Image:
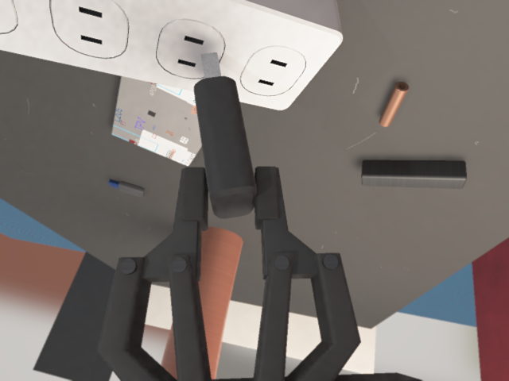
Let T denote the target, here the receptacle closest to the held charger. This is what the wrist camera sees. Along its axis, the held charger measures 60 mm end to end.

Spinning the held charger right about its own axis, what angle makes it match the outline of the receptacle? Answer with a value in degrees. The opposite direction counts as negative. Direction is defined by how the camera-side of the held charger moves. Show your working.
Across its tip, its midline runs from (202,65) to (218,63)
Matched to the receptacle, that would run from (202,63) to (217,65)
So it's rolled about 20° left
So: +20
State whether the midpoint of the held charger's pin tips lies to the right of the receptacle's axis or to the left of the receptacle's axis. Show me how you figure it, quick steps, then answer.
Tip at (210,64), receptacle at (190,52)
Gap along the axis ≈ 2.5 mm
Pushed straight in, it lands at (210,60)
Its miss has a component of 20.3 px right
Scale that way ≈ 2.56 px/mm
Offset = 20.3 / 2.56 = 7.9 mm
So: right
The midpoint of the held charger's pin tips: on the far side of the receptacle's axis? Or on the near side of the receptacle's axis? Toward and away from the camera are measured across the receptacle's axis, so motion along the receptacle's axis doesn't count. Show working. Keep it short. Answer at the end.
Tip at (210,64), receptacle at (190,52)
Gap along the axis ≈ 2.5 mm
Pushed straight in, it lands at (210,60)
Its miss has a component of 6.0 px to the far side
Scale that way ≈ 1.84 px/mm
Offset = 6.0 / 1.84 = 3.3 mm
So: far side
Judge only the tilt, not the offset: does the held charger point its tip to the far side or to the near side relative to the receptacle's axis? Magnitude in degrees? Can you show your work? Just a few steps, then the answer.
Tip at (210,64)
50 mm back along its center line: (229,179)
If it were straight, that would be at (208,179)
The difference has a component of 1.8 px to the far side
At about 1.16 px/mm, that's 1.8 / 1.16 = 1.6 mm
Its rear end leans asin(1.6 / 50) = 2° that way, so its tip points to the near side
So: 2° to the near side
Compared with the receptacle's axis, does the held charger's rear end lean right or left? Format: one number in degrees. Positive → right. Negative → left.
+9
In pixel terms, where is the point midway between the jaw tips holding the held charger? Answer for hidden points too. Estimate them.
(230,174)
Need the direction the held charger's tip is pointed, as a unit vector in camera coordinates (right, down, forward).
[-0.18, -0.93, 0.31]
